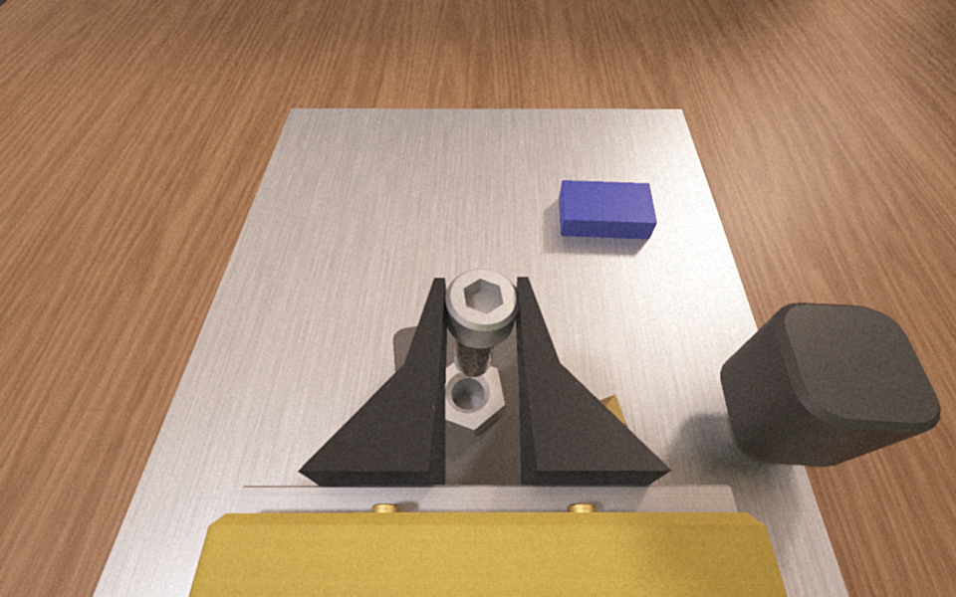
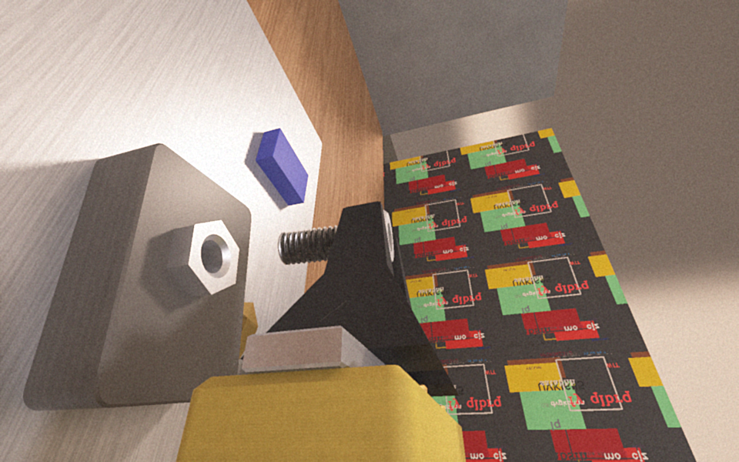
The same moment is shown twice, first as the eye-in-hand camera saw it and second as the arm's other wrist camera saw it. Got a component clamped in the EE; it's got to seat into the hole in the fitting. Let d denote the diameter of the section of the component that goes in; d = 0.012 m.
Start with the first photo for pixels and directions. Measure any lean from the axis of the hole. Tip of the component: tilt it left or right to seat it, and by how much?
Right by 5°
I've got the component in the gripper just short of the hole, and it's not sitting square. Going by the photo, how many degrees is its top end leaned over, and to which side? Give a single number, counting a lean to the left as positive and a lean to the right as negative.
-5°
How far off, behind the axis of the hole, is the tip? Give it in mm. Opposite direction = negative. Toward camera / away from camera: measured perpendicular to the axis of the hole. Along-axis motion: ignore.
-0.2
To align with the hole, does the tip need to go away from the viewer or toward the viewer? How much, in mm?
Away, 0.2 mm
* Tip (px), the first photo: (472, 360)
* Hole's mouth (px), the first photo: (467, 391)
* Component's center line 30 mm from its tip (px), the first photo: (480, 311)
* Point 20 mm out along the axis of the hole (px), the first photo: (465, 368)
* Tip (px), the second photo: (284, 248)
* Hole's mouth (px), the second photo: (216, 255)
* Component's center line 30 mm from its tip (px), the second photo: (368, 239)
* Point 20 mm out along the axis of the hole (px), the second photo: (265, 247)
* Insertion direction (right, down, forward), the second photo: [-0.96, 0.16, 0.25]
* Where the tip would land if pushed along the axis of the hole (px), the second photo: (220, 258)
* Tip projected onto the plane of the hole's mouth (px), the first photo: (474, 391)
